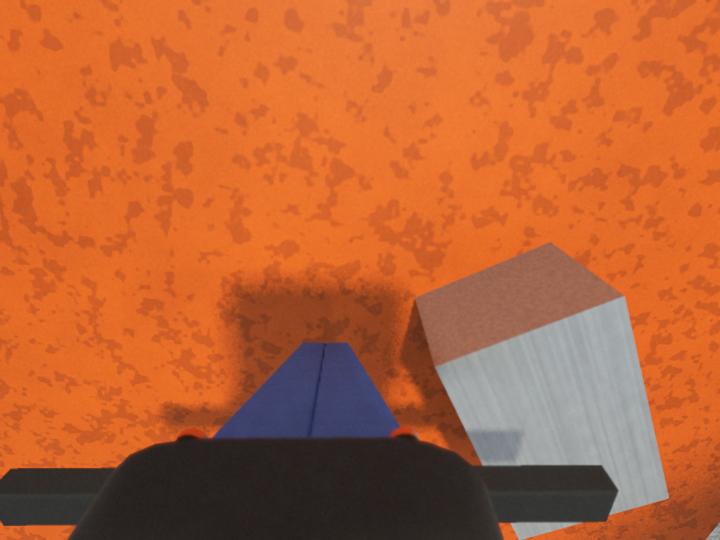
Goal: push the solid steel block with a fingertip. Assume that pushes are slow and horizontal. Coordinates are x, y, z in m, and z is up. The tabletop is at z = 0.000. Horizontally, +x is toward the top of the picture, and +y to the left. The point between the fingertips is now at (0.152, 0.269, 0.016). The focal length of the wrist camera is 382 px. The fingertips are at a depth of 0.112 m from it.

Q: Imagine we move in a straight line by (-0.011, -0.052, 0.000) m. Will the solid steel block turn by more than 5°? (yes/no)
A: yes

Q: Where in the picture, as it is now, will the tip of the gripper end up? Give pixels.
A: (499, 376)
